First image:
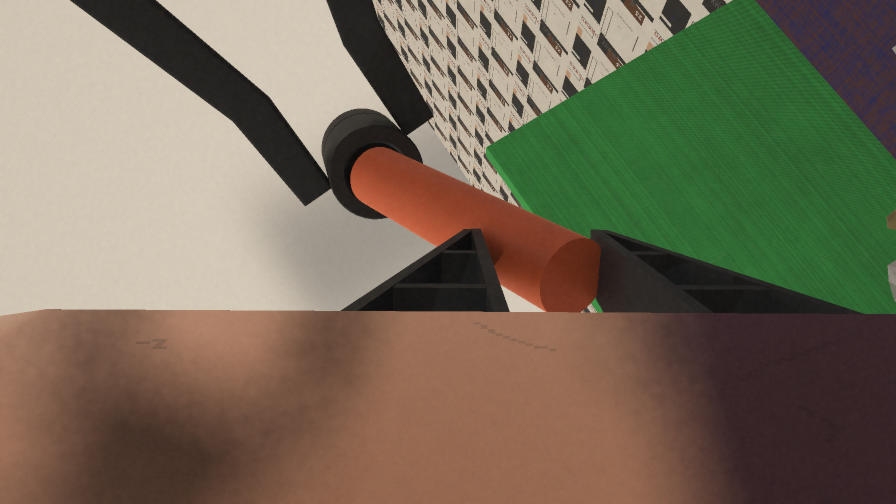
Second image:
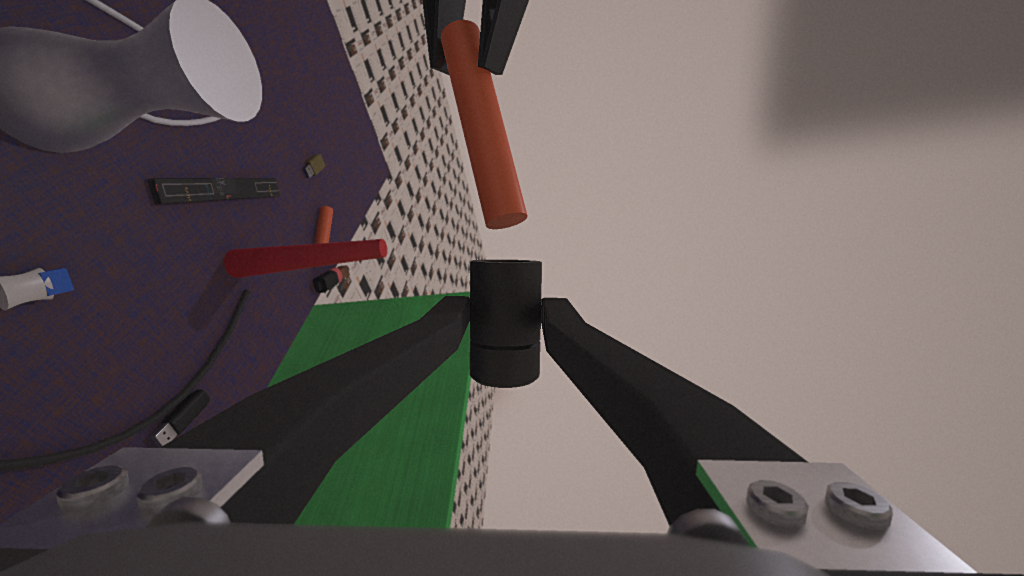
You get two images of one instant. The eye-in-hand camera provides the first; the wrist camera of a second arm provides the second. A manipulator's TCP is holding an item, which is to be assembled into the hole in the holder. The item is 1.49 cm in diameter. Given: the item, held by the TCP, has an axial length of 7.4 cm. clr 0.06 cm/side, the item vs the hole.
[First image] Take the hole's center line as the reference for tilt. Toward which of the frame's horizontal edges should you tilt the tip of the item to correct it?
Toward the bottom edge

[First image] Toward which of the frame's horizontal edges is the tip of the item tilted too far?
Toward the top edge

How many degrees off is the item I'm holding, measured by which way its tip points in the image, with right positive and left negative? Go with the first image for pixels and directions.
-21°

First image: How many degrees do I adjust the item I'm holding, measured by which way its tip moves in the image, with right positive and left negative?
21°

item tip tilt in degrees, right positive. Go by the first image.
-21

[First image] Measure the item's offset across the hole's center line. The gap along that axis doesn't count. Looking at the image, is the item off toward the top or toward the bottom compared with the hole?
It's off toward the top of the image.

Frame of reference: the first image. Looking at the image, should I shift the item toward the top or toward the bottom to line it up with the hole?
Shift it toward the bottom of the image.

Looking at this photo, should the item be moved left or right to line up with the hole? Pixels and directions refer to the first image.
It should be moved right.
